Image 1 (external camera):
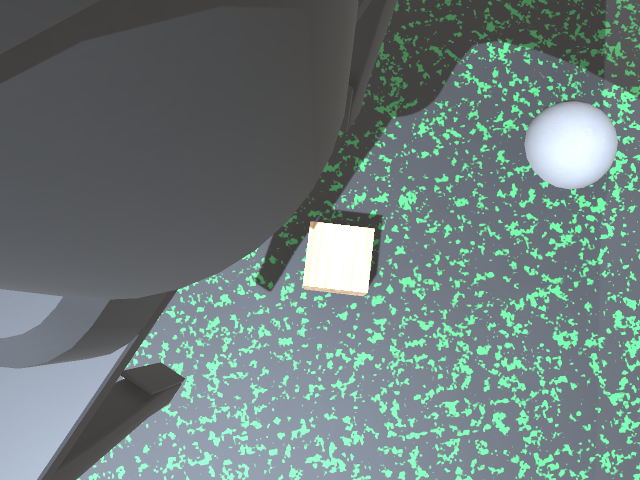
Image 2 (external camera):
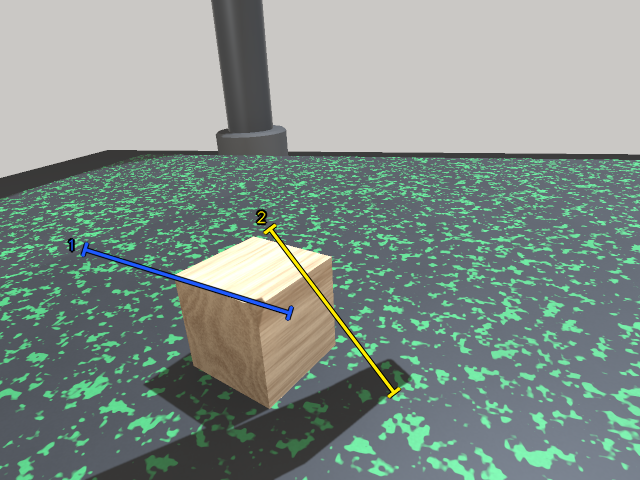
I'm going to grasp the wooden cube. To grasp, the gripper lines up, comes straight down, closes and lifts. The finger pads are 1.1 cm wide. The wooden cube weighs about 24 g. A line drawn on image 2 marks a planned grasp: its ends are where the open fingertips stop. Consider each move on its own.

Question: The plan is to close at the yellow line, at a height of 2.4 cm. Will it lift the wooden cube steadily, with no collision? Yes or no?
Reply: No

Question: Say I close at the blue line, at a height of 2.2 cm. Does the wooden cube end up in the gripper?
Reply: No.
